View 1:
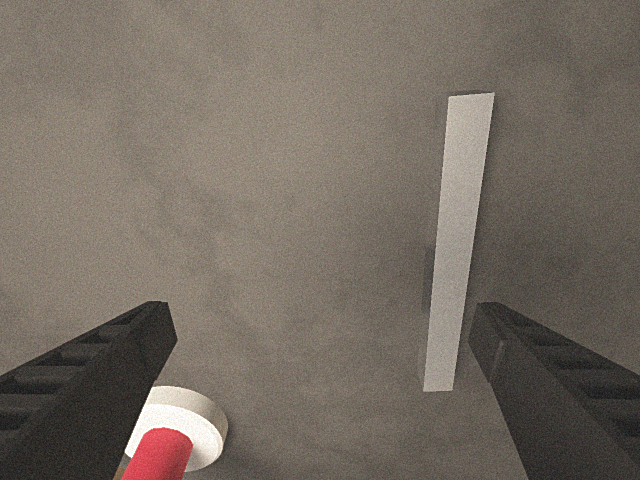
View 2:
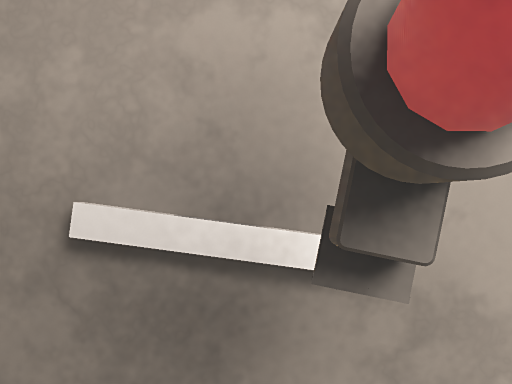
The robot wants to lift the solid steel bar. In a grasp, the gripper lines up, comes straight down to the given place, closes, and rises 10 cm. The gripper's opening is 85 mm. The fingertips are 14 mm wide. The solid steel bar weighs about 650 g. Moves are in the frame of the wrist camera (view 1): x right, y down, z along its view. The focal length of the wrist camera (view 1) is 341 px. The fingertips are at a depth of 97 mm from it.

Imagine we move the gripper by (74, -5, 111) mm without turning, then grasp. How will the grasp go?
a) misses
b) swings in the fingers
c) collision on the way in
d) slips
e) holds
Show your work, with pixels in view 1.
Open fingertips: (371, 269) and (511, 269)
Their height above the table: 14 mm
Way in: clear.
The fingers overlap it by 6 mm from their tips.
Width at the pads: 21 mm
Once gripped, the pads press on it head-on.
Weight: about 650 g
Center of mass: (445, 267), 1 mm horizontally from the middle of where it's gripped
The pads can hold that.
Answer: e

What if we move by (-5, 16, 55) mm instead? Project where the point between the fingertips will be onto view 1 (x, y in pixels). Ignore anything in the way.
(310, 328)

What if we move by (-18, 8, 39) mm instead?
(275, 318)
